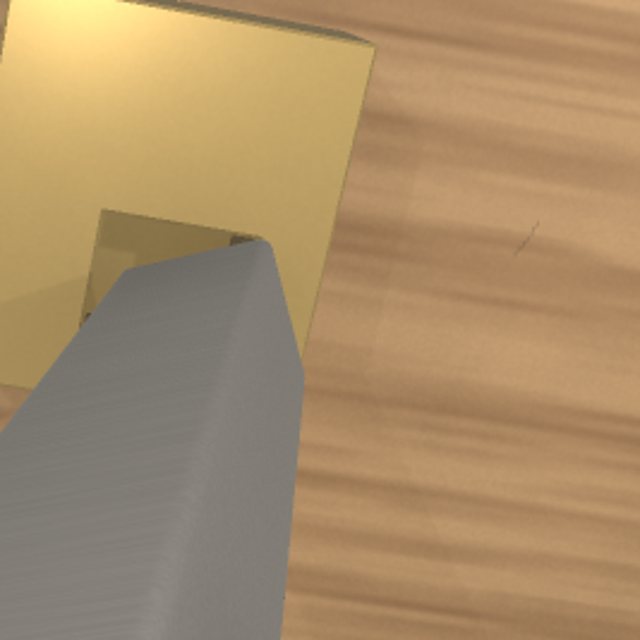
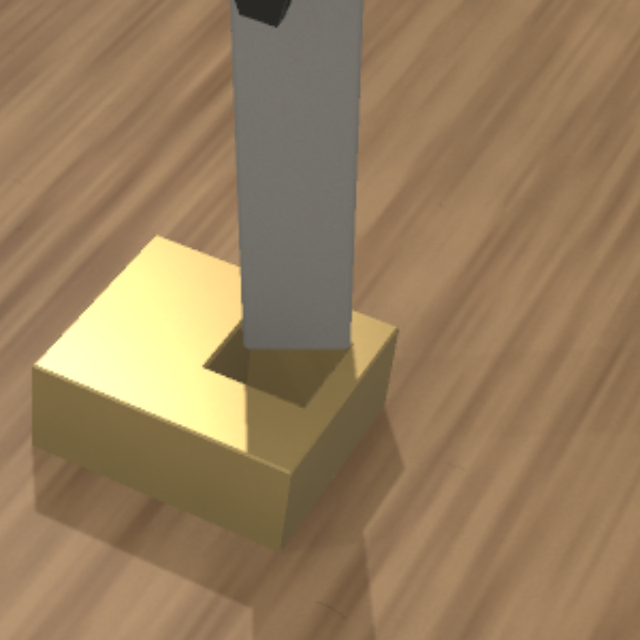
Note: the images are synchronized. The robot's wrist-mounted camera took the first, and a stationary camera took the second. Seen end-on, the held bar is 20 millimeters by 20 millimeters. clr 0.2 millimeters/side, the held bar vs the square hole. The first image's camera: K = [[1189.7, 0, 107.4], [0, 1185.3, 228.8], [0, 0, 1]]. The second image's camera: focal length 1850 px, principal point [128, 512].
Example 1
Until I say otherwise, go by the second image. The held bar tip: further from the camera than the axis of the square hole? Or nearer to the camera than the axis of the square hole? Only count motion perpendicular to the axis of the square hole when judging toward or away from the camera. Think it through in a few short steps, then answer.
The second image: tip at [297, 307], square hole at [278, 355]
The first image: tip at [212, 328], square hole at [166, 299]
Let g be the gap along the axis, d the offset away from the second image's camera, and s the offset to the right in the second image
s ≈ 2.4 mm
In the second image it looks 9.3 mm out along the axis: 0.76 g + 0.65 d = 9.3
In the first image it looks 4.9 mm across the axis (right is positive): 1.0 d - 0.02 s = 4.9
Solving: g = 8.0 mm, d = 4.9 mm
=> Further

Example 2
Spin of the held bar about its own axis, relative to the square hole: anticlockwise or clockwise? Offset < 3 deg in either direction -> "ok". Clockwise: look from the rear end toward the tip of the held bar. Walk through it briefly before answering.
Across its tip, its midline runs from [244, 307] to [350, 307]
Matched to the square hole, that would run from [250, 289] to [345, 325]
So it's rolled about 26° anticlockwise
=> Anticlockwise

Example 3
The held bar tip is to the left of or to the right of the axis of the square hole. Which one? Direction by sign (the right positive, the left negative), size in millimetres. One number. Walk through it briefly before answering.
Tip at [297, 307], square hole at [278, 355]
Gap along the axis ≈ 8.0 mm
Pushed straight in, it lands at [292, 339]
Its miss has a component of 12.3 px to the right
Scale that way ≈ 5.24 px/mm
Offset = 12.3 / 5.24 = 2.3 mm
=> 2.3

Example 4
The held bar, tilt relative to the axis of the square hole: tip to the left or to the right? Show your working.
Tip at [297, 307]
50 mm back along its center line: [297, 115]
If it were straight, that would be at [327, 80]
The difference has a component of 25.6 px to the left
At about 5.96 px/mm, that's 25.6 / 5.96 = 4.3 mm
Its rear end leans asin(4.3 / 50) = 5° that way, so its tip points to the right
=> Right

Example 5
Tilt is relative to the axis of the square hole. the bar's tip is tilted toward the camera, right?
no
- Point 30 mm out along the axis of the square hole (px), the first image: [184, 382]
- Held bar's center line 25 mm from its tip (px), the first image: [187, 392]
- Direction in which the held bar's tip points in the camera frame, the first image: [0.19, -0.20, 0.96]
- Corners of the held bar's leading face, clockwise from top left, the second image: [245, 267], [350, 267], [350, 349], [242, 349]
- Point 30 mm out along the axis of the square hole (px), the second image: [294, 228]
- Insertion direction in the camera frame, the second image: [-0.04, 0.69, 0.72]
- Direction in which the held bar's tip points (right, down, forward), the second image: [0.08, 0.55, 0.83]
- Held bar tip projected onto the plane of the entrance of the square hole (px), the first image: [205, 308]

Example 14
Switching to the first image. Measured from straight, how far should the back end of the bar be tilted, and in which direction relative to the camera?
6°, away from the camera

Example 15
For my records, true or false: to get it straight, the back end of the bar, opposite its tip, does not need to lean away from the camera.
False
